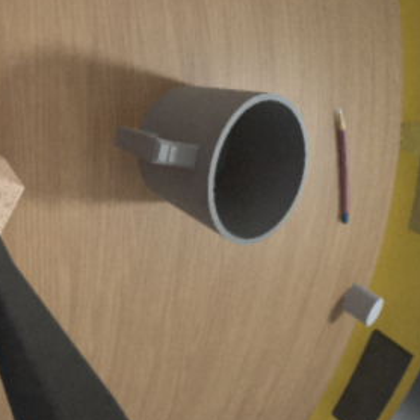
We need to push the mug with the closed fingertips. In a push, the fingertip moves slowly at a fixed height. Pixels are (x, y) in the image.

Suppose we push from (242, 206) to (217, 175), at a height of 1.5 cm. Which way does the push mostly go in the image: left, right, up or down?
up

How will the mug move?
It slides along with almost no turn.
